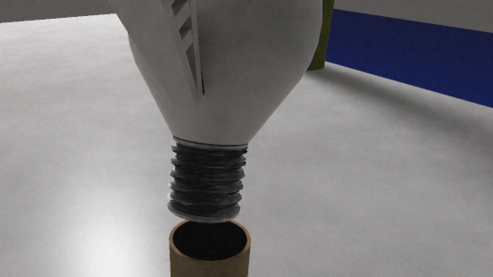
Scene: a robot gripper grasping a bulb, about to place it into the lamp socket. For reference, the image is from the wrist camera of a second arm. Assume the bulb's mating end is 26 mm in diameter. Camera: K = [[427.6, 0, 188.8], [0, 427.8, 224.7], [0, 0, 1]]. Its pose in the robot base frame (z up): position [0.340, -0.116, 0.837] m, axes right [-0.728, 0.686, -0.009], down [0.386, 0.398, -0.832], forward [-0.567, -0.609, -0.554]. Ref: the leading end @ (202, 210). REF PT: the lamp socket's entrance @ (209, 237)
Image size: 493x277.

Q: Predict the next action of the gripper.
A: Tilt the bulb's top 5.1° left and 12.0° to the near side, pivoting on its leading end. Move the bulb 3 mm right. Then slide it straight in.
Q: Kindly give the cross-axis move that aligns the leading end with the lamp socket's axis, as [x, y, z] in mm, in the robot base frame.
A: [-2.0, 1.7, 0.0]
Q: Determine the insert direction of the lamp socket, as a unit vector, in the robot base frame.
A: [0.00, 0.00, -1.00]
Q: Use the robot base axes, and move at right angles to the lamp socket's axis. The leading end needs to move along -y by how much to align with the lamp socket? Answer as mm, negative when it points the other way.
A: -2
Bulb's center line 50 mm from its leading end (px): (219, 58)
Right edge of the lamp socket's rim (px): (247, 238)
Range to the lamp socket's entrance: 15.7 cm
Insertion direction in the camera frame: [0.01, 0.83, 0.55]
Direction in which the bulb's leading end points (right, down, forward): [-0.09, 0.92, 0.37]
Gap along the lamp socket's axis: 12 mm
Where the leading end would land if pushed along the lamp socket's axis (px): (202, 237)
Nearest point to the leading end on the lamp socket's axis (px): (210, 210)
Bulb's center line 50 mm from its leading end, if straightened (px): (204, 61)
